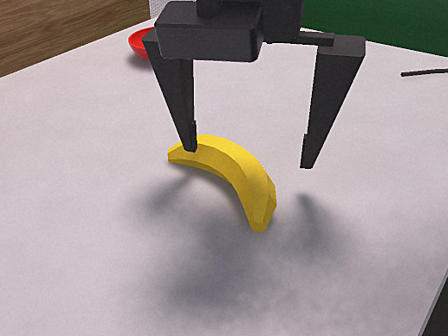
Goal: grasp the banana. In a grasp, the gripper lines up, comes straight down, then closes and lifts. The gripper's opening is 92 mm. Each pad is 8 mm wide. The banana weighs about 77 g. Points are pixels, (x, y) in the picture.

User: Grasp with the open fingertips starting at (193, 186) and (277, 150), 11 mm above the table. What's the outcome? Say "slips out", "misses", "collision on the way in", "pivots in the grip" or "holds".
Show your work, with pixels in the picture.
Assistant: Way in: clear.
The fingers overlap it by 18 mm from their tips.
Width at the pads: 34 mm
Once gripped, the pads press on it about 5° from head-on.
Weight: about 77 g
Center of mass: (229, 168), 7 mm horizontally from the middle of where it's gripped
The pads can hold that.
Answer: holds
